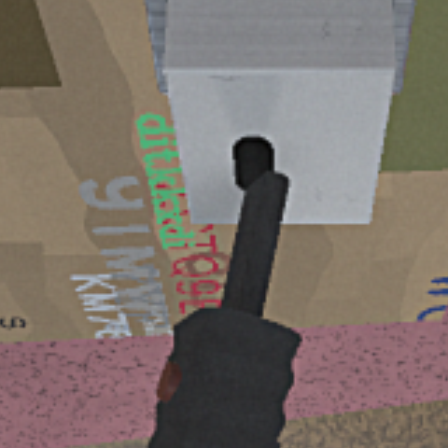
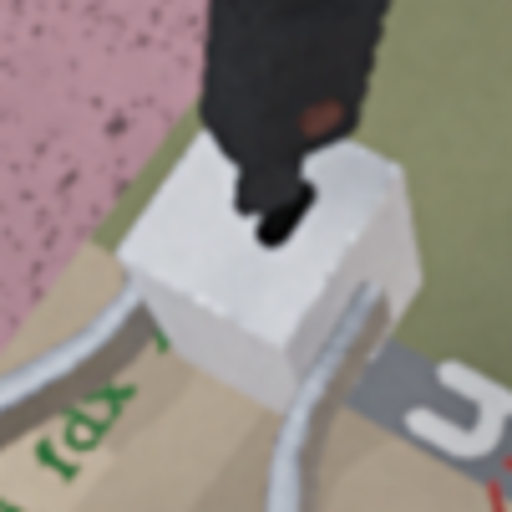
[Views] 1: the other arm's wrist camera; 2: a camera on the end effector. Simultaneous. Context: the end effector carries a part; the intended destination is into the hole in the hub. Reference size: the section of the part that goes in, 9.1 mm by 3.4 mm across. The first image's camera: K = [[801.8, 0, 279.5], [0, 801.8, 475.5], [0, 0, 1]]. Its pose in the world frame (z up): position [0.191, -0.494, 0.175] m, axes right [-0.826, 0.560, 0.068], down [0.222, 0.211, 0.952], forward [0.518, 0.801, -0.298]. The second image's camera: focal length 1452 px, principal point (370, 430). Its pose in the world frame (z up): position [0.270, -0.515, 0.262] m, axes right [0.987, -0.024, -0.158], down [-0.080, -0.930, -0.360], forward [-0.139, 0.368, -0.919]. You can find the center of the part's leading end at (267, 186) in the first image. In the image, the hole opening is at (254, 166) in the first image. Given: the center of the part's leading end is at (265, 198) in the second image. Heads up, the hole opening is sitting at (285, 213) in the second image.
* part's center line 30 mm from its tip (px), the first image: (217, 420)
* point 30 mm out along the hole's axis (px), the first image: (251, 384)
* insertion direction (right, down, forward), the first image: [0.00, -0.95, 0.31]
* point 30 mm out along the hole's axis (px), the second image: (239, 80)
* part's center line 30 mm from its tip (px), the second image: (290, 49)
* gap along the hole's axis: 0.004 m
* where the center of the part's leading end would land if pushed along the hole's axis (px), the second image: (270, 212)
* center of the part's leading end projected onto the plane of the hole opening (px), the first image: (267, 161)
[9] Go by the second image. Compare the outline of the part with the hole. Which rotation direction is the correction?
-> Counterclockwise
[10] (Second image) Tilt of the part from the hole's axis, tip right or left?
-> left
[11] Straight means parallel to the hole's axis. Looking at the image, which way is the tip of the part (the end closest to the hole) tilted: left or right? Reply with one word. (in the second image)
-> left
